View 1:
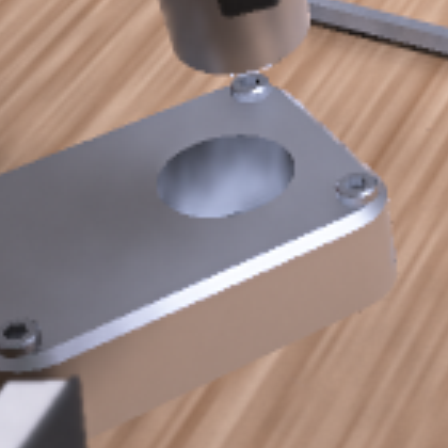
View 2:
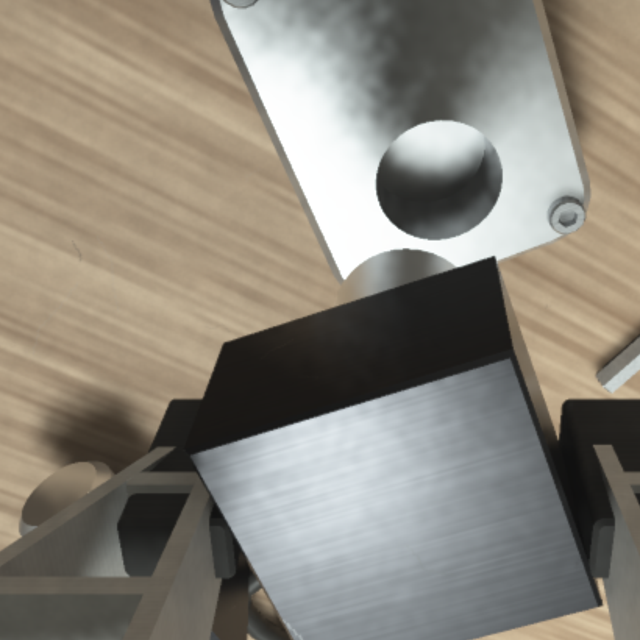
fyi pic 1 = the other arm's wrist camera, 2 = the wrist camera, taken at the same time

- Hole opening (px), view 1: [226, 175]
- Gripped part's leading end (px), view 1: [243, 38]
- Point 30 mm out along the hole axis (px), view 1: [193, 4]
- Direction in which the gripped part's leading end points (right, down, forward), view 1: [0.05, 0.73, 0.68]
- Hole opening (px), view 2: [439, 182]
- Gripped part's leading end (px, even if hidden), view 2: [406, 308]
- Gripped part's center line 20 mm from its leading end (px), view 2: [405, 386]
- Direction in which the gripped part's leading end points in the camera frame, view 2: [0.00, -0.45, 0.89]
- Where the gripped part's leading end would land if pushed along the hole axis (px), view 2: [385, 217]
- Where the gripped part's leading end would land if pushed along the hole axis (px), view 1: [272, 201]
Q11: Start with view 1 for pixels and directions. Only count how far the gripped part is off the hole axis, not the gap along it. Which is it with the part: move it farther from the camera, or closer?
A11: Move it farther from the camera, 8.5 mm.
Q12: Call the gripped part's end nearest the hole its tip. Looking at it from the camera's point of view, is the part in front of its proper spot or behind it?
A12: front
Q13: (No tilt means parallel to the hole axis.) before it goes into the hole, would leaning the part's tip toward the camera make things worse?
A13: no
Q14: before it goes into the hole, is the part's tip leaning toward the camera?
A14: no
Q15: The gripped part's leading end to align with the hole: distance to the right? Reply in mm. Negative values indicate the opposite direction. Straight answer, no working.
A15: -5.9
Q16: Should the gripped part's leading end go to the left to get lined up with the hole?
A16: Yes
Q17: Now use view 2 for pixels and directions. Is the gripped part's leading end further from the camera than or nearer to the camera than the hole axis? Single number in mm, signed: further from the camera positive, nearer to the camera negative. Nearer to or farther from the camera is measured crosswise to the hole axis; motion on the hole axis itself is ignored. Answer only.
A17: +3.1
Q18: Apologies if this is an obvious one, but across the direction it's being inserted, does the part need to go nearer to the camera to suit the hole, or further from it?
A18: nearer
